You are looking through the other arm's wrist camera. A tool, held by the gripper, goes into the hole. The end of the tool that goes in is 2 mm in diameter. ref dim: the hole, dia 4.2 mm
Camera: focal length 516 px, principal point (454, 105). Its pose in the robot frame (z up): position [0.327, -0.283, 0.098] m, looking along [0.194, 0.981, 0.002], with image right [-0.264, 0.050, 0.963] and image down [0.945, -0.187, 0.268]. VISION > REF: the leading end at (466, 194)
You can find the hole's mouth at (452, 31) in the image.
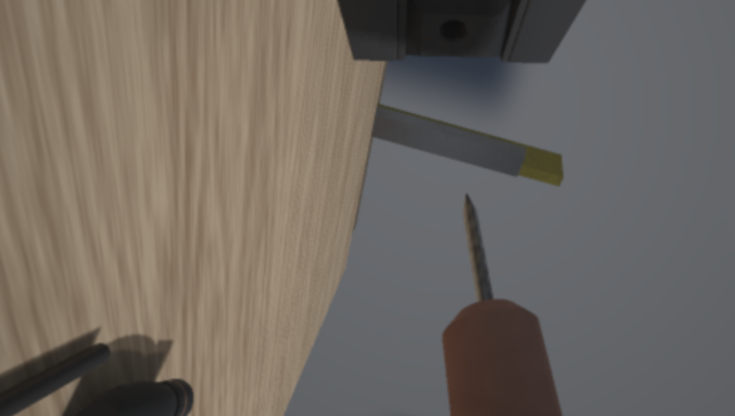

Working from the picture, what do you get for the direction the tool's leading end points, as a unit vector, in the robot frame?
[-0.49, 0.82, -0.31]
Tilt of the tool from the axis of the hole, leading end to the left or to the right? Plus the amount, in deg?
Left, 4.4°
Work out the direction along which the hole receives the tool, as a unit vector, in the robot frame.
[-0.63, 0.72, -0.27]
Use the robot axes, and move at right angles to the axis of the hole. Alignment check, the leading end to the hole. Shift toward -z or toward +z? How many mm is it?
-z, 1 mm
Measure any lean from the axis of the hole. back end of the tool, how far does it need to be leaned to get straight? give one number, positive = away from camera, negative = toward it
+9.2°
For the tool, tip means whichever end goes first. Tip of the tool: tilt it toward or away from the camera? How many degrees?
Toward, 9.2°
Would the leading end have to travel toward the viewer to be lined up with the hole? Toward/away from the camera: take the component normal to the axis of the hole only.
Yes
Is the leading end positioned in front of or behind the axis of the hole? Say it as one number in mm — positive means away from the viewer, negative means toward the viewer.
6
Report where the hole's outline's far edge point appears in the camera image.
(453, 40)
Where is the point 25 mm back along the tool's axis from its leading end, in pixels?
(501, 393)
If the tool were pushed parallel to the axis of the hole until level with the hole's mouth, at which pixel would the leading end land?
(455, 57)
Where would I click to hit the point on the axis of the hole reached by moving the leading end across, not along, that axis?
(464, 172)
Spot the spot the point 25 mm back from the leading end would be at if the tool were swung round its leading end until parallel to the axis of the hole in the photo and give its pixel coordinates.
(483, 403)
